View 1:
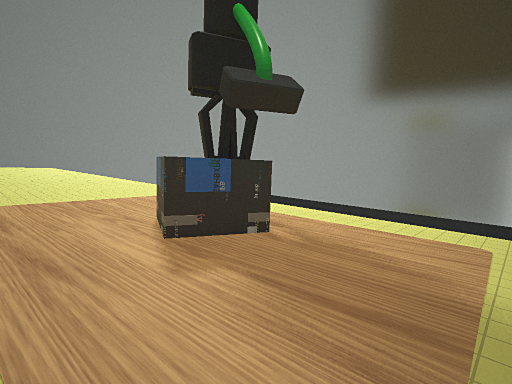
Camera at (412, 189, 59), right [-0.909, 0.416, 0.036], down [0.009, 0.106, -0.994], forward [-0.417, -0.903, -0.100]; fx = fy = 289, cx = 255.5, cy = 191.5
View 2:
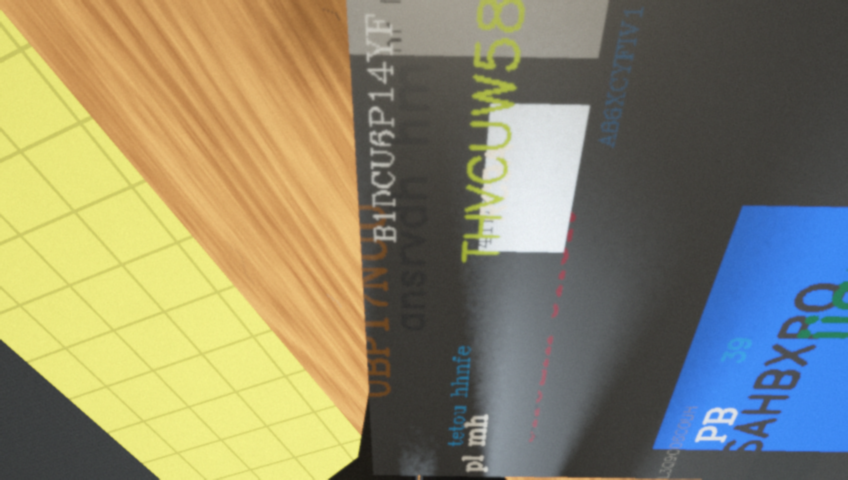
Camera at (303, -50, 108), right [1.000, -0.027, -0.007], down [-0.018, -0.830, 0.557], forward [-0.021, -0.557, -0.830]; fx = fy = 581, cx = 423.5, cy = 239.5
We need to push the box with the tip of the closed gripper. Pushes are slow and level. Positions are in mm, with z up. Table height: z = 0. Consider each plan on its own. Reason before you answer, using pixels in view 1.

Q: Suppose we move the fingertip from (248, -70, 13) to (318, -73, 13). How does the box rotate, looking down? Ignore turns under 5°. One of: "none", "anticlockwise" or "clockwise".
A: Center of mass: (208, 191)
Path: (292, 207) to (229, 208)
Looking along the push, its line passes 1 mm left of the center of mass.
That leaves almost no lever to turn it.
Answer: none

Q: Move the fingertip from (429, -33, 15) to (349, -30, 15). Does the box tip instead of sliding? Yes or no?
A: Center of mass: (208, 191)
Path: (96, 220) to (210, 216)
The push is 15 mm up, and the edge of the base is 50 mm past the center of mass.
Tipping takes table friction over about 3.3, and most tables have less.
Answer: No

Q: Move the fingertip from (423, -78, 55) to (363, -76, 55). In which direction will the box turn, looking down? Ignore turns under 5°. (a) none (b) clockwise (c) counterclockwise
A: Center of mass: (208, 191)
Path: (107, 161) to (182, 164)
The line of the push goes through the center of mass.
That leaves almost no lever to turn it.
Answer: a

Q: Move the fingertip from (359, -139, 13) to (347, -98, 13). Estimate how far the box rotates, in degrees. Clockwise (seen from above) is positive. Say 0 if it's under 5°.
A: Center of mass: (208, 191)
Path: (174, 201) to (194, 206)
Looking along the push, its line passes 1 mm right of the center of mass.
That leaves almost no lever to turn it.
Answer: 0

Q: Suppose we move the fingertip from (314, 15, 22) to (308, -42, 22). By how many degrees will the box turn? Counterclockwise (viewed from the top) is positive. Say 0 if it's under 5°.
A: Center of mass: (208, 191)
Path: (277, 216) to (252, 204)
Looking along the push, its line passes 34 mm right of the center of mass.
Pushing on the right turns it counterclockwise.
Answer: 11
